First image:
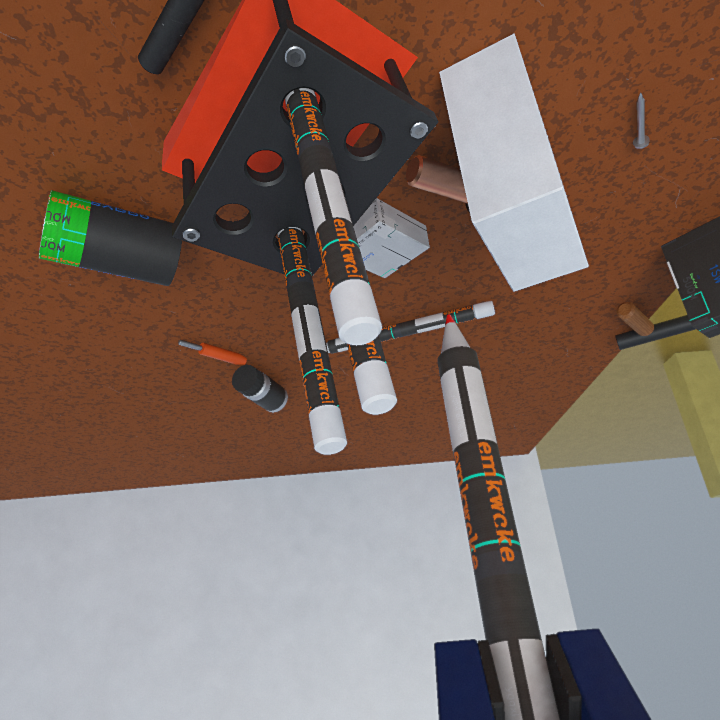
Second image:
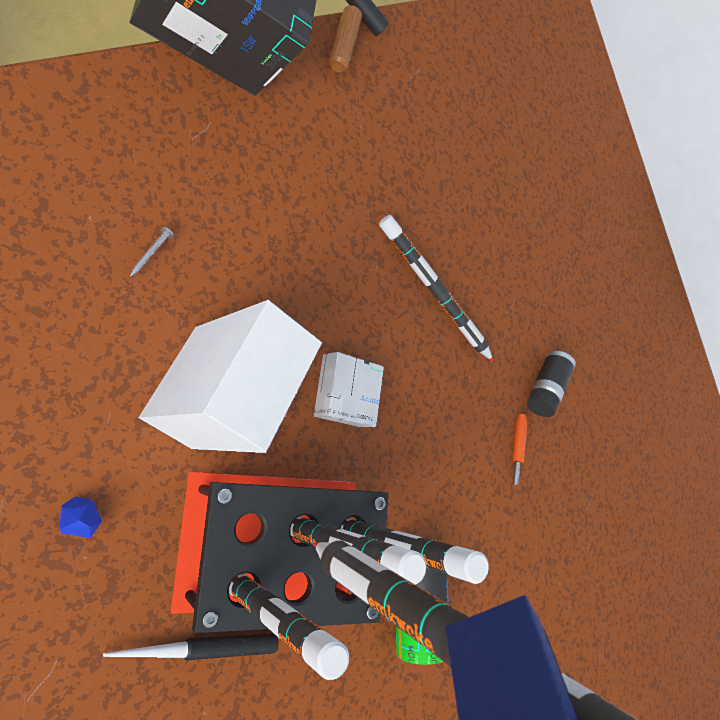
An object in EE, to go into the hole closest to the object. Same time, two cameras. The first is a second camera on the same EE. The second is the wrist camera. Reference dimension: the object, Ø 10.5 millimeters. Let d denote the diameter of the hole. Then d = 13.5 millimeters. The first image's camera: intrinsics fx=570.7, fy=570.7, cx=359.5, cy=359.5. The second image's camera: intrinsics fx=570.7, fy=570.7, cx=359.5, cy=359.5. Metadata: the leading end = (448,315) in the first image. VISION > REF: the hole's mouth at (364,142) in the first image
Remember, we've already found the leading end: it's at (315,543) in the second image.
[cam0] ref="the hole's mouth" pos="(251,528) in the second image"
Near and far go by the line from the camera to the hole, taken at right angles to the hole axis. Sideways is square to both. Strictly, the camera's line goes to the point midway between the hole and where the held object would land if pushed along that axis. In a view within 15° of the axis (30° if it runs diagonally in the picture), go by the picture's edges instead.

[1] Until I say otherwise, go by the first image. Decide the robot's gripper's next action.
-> Tilt the object's rear end 7° right and 4° away from the camera, pivoting on its leading end. Move the object 6.2 mm left and 2.3 mm towards the camera. Then push it straight in.
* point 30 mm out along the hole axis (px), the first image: (383,196)
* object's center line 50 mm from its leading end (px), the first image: (482,482)
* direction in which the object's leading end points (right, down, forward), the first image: [-0.06, -0.80, 0.59]
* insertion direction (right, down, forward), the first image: [-0.20, -0.80, 0.56]
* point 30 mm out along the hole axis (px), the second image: (272,538)
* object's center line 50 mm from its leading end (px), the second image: (401,602)
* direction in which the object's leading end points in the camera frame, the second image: [-0.49, -0.01, 0.87]
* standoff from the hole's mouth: 82.9 mm
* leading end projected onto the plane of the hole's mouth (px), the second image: (244,516)
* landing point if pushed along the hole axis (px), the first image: (382,140)
